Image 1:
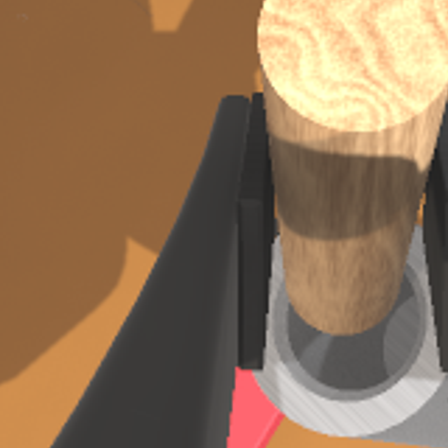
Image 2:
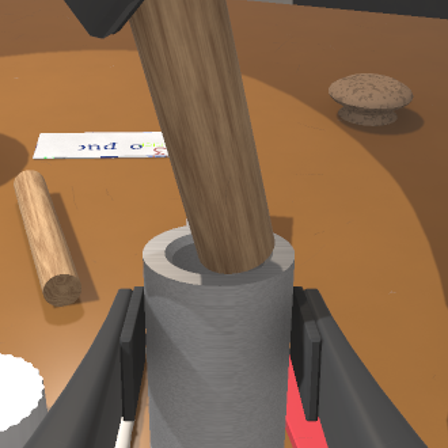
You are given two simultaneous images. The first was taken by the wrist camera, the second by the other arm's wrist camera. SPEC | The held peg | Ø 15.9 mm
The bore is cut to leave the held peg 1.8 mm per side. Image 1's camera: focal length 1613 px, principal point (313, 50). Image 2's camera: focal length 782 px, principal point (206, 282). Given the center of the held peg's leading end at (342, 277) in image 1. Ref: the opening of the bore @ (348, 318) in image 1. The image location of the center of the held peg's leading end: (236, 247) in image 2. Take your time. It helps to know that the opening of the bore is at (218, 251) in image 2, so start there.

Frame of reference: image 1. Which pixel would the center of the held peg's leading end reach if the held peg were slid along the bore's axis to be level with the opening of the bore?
(349, 279)

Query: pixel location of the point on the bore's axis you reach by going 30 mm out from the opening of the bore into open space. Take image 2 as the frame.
(219, 109)

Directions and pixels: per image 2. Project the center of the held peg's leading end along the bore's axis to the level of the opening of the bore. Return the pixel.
(235, 259)

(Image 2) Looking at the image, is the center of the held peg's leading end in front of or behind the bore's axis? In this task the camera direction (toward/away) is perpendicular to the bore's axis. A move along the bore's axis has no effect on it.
in front

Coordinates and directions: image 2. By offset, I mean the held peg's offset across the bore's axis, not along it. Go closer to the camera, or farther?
Farther.

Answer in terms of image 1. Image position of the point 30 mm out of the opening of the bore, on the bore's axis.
(268, 291)

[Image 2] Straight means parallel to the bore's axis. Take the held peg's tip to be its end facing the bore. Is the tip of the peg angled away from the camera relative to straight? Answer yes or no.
yes

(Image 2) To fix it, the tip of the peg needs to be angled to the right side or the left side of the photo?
It needs to be angled to the left side.

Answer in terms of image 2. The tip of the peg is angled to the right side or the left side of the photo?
It is angled to the right side.

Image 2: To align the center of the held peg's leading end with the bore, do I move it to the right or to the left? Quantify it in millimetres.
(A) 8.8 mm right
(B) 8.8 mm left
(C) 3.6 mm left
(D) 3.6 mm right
C

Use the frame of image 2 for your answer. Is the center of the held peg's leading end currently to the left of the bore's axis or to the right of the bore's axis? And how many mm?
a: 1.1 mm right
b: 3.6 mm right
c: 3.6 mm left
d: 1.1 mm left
b

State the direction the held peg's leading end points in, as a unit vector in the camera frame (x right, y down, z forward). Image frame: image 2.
[0.21, 0.72, 0.66]

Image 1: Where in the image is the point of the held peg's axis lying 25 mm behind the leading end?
(345, 238)

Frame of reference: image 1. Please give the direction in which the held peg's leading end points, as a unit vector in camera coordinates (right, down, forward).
[0.00, 0.32, 0.95]

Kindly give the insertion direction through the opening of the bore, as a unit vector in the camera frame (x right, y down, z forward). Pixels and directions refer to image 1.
[0.34, 0.26, 0.90]

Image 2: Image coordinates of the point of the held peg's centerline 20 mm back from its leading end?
(216, 166)

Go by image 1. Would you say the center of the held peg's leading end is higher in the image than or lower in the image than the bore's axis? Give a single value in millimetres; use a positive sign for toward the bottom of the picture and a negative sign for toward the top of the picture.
-5.0

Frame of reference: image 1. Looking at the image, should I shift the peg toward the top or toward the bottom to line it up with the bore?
Shift it toward the bottom of the image.
